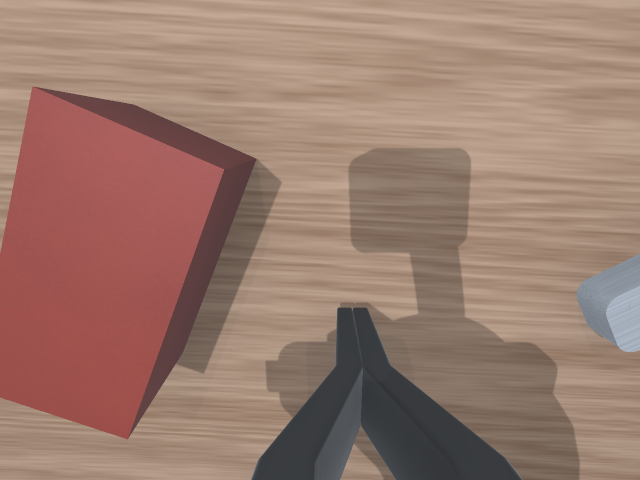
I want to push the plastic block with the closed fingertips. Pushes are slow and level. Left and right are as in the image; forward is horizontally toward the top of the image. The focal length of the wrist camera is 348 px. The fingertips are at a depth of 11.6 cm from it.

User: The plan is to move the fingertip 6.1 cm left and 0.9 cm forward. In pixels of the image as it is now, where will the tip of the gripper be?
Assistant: (164, 308)

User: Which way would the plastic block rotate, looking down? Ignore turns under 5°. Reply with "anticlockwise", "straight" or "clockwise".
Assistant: clockwise

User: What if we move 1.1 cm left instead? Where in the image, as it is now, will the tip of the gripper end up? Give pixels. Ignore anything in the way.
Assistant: (318, 333)
